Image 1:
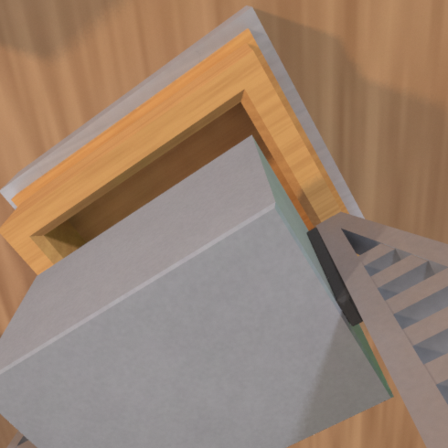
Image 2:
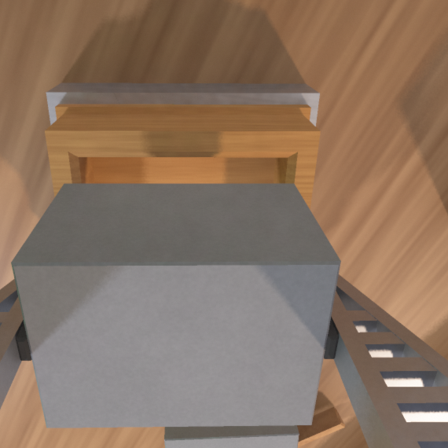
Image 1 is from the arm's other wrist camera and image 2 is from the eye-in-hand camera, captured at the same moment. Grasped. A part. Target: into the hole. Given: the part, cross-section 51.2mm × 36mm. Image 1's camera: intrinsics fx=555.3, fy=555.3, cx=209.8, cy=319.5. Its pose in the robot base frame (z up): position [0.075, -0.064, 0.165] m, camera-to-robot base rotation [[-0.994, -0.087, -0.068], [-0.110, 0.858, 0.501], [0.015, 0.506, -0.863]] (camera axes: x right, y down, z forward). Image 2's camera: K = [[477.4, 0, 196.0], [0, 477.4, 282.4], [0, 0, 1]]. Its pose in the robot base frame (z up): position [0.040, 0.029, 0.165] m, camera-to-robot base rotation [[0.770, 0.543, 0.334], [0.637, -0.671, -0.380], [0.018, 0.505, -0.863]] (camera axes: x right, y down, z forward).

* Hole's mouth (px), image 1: (185, 244)
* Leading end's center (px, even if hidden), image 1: (189, 279)
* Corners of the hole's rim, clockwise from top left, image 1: (41, 238), (241, 103), (327, 249), (142, 355)
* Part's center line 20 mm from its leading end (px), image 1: (187, 329)
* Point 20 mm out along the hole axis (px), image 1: (183, 282)
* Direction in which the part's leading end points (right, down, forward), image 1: [-0.01, -0.51, 0.86]
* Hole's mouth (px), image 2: (184, 229)
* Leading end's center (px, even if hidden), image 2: (180, 254)
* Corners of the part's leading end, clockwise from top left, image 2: (66, 184), (291, 184), (277, 314), (84, 315)
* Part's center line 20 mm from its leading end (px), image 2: (179, 298)
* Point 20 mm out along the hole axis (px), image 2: (183, 263)
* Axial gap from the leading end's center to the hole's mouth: 17.4 mm
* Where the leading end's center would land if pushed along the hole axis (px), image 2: (181, 225)
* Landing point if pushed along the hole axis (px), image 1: (191, 246)
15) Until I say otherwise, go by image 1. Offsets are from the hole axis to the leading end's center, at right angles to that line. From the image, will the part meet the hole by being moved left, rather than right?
Yes
